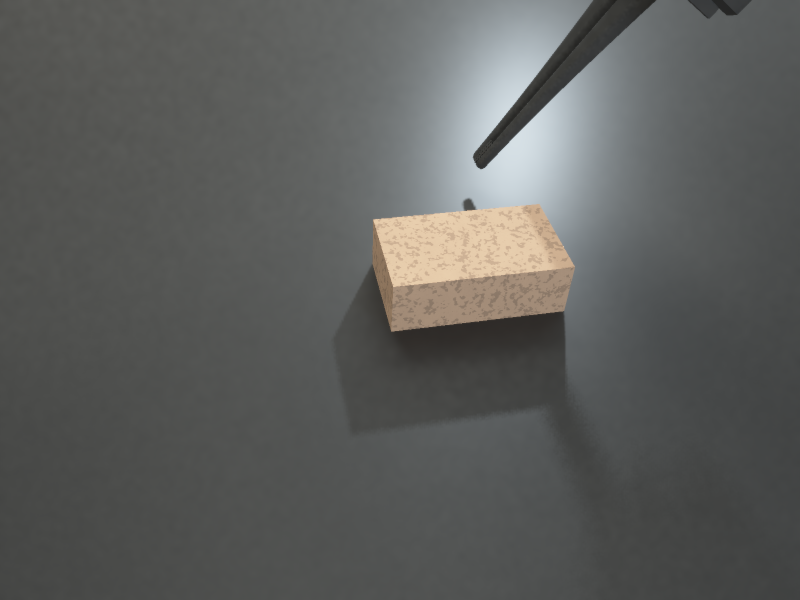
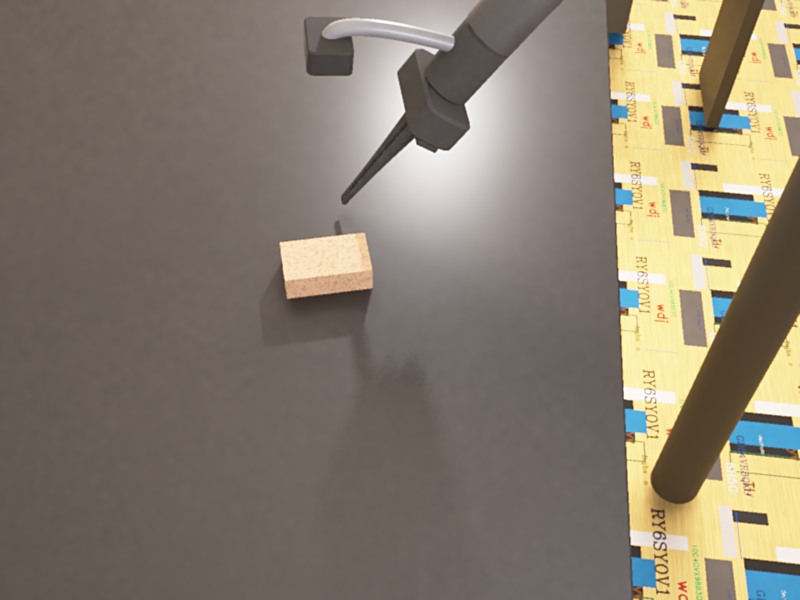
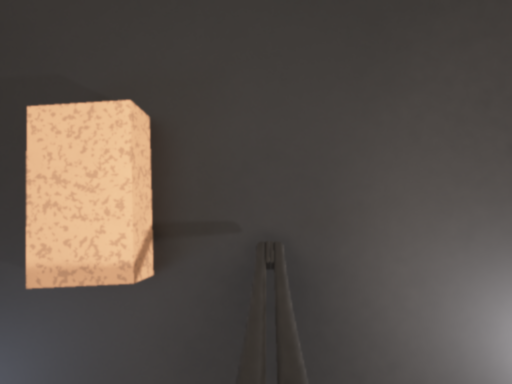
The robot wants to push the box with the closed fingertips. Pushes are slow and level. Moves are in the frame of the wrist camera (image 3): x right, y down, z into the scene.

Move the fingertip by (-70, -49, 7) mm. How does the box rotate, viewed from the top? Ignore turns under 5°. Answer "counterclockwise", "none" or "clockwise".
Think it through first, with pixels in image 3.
The push goes from (269, 244) to (121, 138).
In image 3, it goes mostly left.
The center of mass is at (93, 195).
The push's line passes above the center of mass.
Pushing left, above the center of mass, turns it counterclockwise.
Answer: counterclockwise

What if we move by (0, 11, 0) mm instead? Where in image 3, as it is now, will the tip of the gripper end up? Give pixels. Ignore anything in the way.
(269, 269)
